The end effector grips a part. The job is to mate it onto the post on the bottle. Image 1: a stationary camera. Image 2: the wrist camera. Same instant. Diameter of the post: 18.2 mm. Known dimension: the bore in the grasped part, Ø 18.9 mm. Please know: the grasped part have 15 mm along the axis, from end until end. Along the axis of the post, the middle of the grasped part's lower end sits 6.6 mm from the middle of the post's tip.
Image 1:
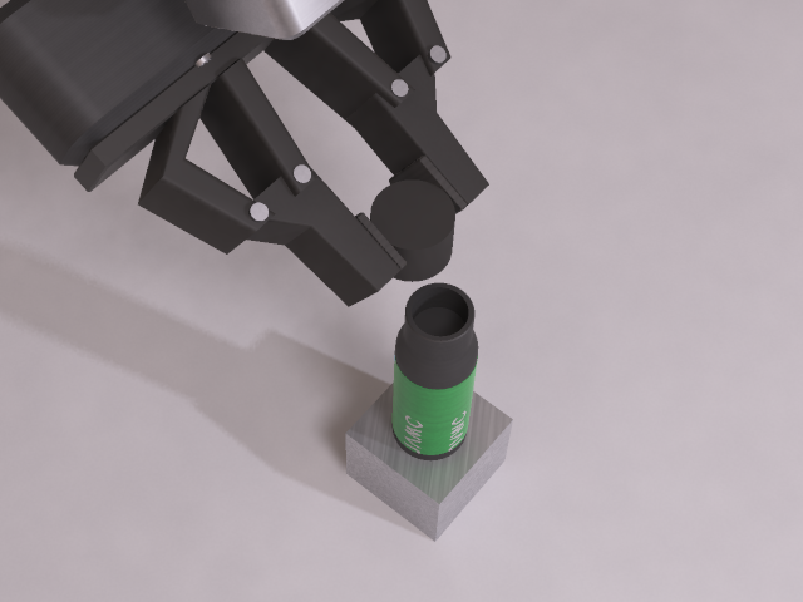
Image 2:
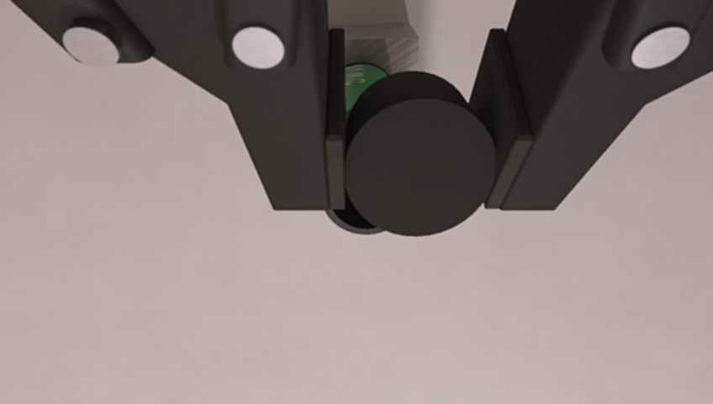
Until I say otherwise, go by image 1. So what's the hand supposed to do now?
Shift the part 9 mm right and 15 mm to the near side. Then push it straight on.
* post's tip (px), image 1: [440, 311]
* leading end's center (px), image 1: [411, 247]
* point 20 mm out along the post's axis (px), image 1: [443, 270]
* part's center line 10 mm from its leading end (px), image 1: [412, 226]
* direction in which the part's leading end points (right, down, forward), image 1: [-0.02, 0.52, 0.85]
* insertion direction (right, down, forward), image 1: [-0.02, 0.52, 0.85]
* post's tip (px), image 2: [366, 197]
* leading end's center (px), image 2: [408, 133]
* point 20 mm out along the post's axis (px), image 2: [370, 256]
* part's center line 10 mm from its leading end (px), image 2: [415, 157]
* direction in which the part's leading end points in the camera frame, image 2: [0.00, -0.49, 0.87]
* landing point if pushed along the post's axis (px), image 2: [404, 120]
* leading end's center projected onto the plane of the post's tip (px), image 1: [410, 261]
